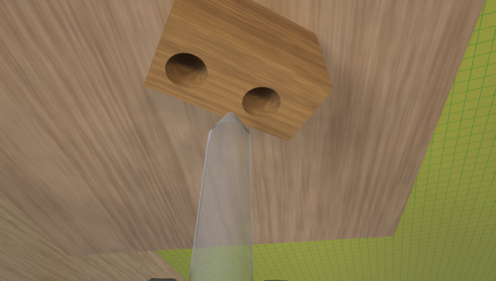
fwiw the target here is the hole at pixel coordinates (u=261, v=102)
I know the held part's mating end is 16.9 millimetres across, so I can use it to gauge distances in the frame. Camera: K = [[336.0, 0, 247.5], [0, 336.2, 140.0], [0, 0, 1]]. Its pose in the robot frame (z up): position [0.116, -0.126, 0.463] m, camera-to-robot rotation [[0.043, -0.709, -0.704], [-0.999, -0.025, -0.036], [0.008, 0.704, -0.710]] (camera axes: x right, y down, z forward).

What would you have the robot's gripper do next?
Swing the held part's rear end 5° further from the camera, pivoting on its tip. Move the held part 13 mm to the right and 2 mm further from the camera. Then guide it straight in.
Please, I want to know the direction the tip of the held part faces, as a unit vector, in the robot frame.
[-0.08, -0.01, -1.00]
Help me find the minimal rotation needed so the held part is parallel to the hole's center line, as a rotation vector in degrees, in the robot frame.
[0, -5, 0]
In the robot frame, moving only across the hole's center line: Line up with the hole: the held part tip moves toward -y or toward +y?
-y
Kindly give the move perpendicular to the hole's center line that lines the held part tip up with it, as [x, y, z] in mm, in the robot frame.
[-1.3, -13.6, 0.0]
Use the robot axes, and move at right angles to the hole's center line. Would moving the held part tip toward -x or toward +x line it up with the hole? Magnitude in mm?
-x, 1 mm
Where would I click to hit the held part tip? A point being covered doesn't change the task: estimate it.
(231, 115)
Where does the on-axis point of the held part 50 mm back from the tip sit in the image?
(225, 209)
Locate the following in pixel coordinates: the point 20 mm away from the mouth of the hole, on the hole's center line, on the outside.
(263, 132)
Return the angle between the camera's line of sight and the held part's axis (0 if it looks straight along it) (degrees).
36°
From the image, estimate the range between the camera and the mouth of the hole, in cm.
15.5 cm
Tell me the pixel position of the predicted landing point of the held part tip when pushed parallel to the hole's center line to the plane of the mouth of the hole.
(231, 99)
